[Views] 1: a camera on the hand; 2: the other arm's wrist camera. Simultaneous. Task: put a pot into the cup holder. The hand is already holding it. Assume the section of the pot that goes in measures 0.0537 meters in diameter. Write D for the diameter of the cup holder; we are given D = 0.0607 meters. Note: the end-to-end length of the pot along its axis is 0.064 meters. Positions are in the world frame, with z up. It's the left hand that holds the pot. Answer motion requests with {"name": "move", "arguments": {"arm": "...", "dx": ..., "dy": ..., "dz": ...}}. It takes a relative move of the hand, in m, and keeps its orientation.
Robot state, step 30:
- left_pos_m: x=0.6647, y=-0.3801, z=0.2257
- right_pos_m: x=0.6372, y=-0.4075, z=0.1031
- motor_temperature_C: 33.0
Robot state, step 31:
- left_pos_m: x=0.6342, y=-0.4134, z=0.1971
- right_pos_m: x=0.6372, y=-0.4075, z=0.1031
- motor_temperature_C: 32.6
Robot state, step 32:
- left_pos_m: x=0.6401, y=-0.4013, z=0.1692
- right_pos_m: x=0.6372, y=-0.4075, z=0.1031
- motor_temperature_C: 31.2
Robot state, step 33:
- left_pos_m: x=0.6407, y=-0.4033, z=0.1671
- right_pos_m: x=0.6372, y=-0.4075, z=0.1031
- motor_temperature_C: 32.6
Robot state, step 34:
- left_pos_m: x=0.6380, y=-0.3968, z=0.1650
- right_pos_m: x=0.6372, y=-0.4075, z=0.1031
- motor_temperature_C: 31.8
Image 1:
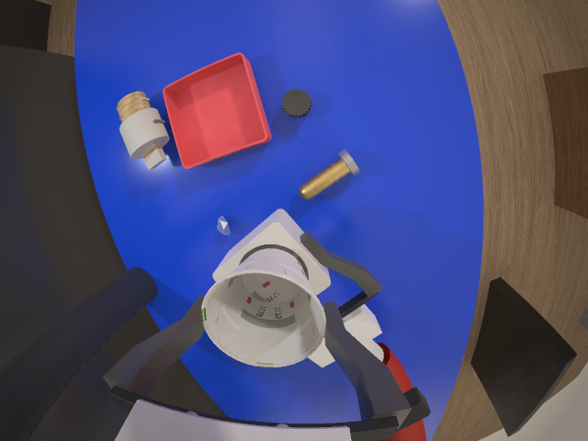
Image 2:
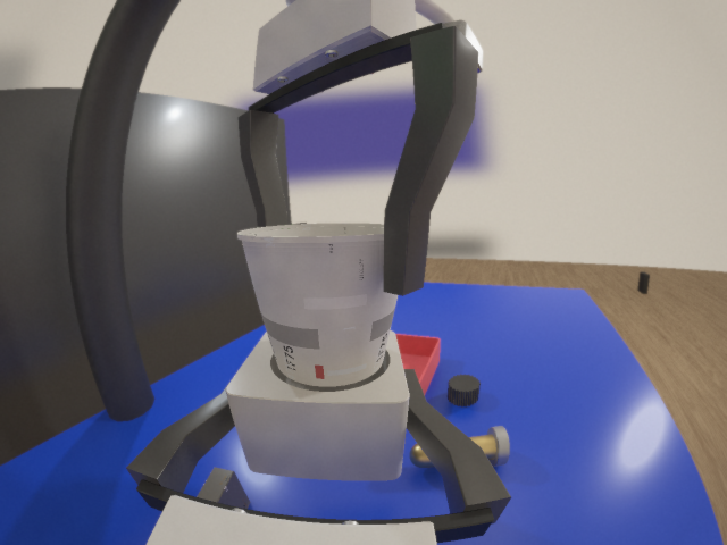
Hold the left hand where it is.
{"name": "move", "arguments": {"arm": "left", "dx": 0.0000, "dy": 0.0000, "dz": 0.0000}}
